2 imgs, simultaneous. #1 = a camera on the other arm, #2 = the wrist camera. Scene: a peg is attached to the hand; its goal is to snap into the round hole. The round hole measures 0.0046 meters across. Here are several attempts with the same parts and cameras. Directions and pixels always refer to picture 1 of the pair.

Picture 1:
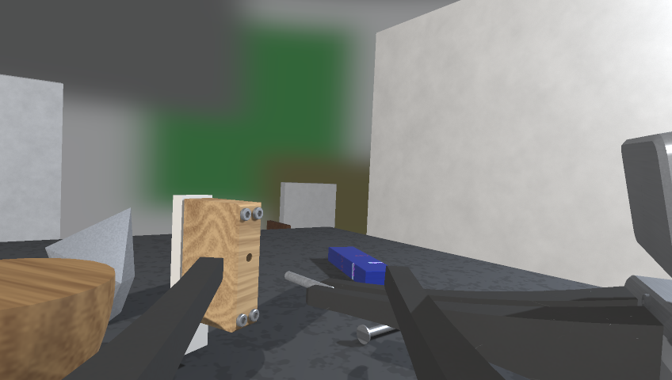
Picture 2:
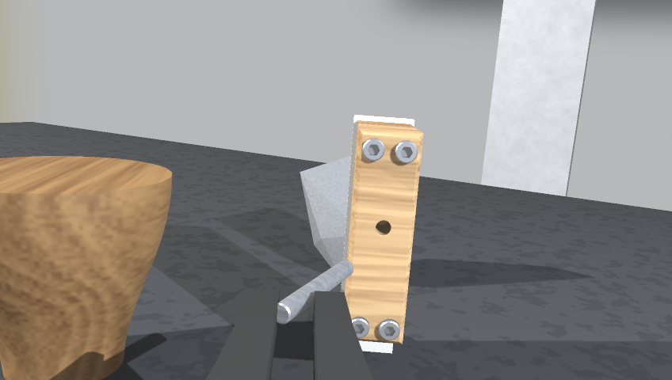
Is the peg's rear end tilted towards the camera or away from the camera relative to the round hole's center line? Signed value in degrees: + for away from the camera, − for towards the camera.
-20.6
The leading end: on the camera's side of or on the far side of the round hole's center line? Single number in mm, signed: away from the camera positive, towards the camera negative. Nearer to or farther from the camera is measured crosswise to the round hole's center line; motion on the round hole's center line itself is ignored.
-10
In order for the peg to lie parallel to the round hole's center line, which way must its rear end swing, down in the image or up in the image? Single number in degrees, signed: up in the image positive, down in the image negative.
5.1
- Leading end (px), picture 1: (287,275)
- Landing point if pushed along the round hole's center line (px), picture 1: (235,264)

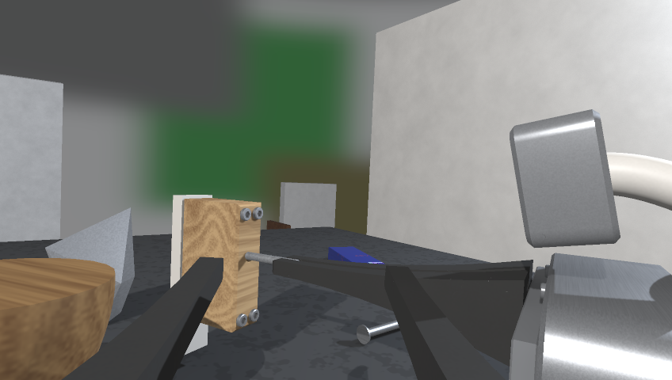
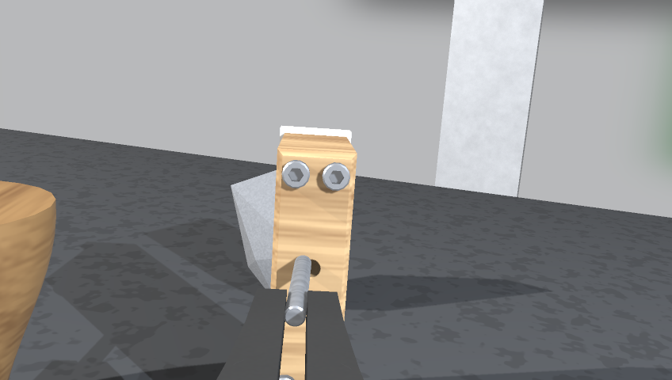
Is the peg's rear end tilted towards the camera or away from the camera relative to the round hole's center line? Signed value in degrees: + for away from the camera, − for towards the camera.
-2.3
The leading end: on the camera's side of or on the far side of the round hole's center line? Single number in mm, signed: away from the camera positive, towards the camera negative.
-2
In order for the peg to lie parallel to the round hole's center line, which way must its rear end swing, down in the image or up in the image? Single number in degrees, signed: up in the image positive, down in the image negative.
-0.6
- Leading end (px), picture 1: (247,255)
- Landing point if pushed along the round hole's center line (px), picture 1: (246,255)

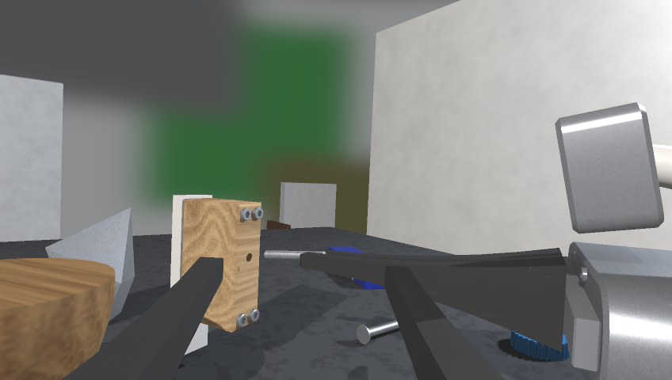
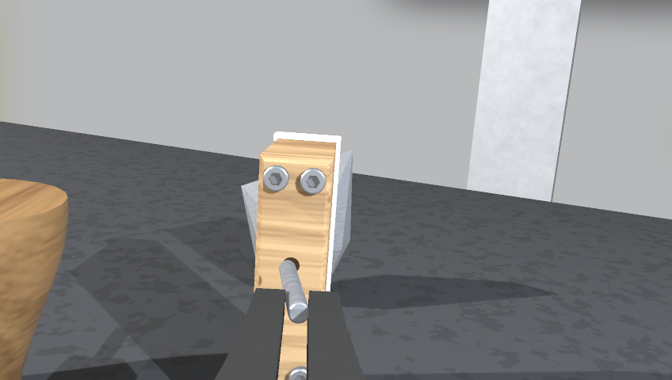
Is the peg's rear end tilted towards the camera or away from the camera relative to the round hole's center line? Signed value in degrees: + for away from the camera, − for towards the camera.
8.0
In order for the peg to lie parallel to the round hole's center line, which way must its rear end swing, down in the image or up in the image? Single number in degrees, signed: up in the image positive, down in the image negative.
-7.5
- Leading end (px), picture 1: (265,254)
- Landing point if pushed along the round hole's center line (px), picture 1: (249,251)

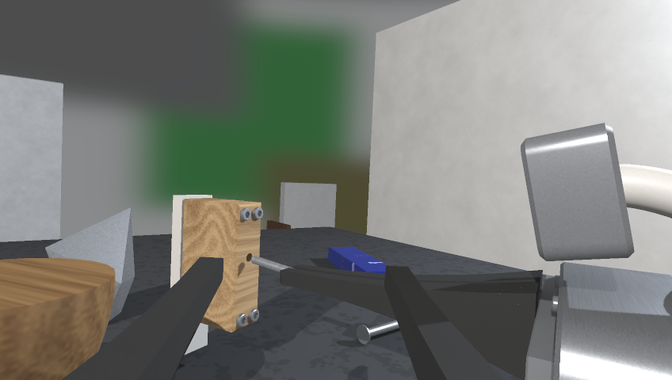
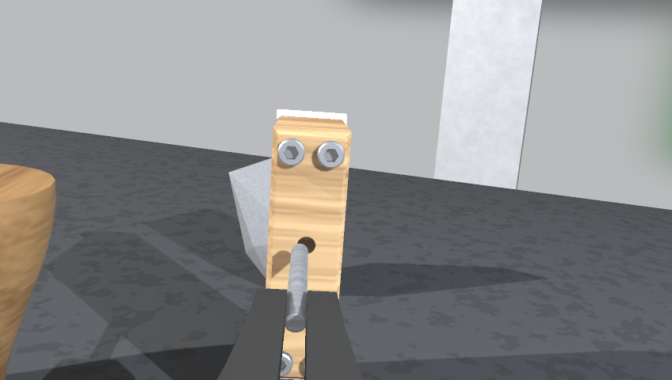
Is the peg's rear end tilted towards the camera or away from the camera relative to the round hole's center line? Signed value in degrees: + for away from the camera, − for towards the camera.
1.7
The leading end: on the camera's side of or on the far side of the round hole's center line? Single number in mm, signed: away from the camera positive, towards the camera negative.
-2
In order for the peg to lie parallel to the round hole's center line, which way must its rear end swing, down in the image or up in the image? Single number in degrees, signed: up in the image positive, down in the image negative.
6.1
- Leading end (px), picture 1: (253,259)
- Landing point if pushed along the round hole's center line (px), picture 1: (247,258)
